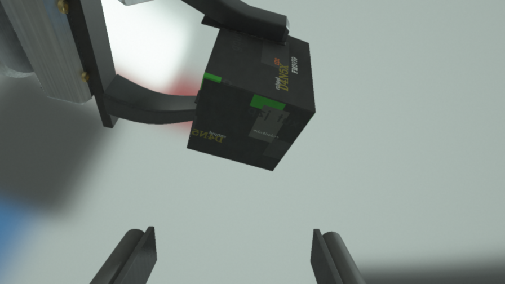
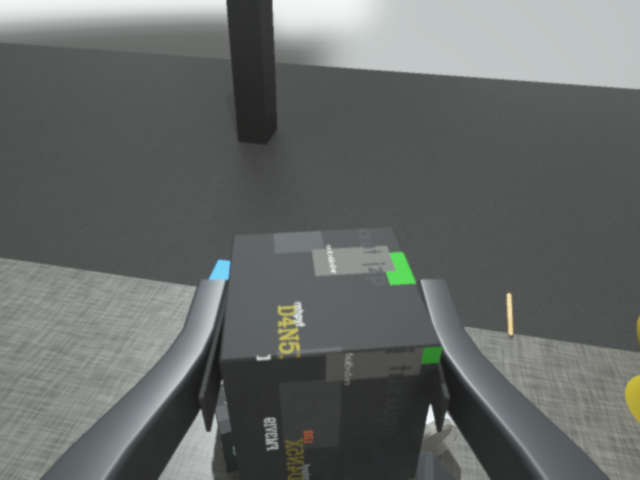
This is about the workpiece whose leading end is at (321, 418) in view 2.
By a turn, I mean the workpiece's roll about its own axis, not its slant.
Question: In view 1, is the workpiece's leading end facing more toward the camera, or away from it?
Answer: toward

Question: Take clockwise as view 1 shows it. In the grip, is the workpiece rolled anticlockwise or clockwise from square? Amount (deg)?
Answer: clockwise, 5.4°

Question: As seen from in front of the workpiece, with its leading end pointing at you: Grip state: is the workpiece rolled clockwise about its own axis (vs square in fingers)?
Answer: yes
